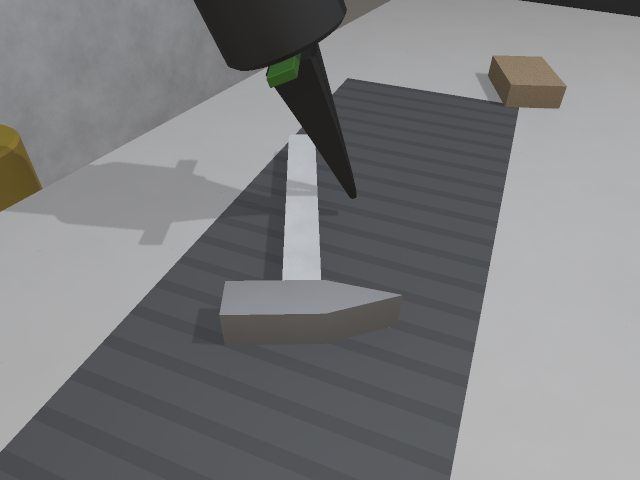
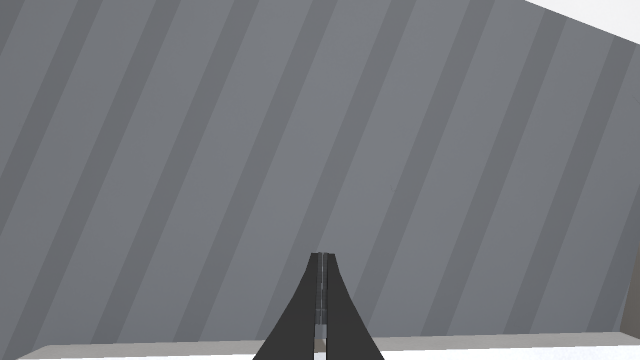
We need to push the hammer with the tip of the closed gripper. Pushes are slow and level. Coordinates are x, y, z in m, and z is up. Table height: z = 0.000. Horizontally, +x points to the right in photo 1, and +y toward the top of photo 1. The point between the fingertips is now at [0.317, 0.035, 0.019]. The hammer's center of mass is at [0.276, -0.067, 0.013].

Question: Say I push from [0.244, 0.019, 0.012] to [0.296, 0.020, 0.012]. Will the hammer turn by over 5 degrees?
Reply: Yes.
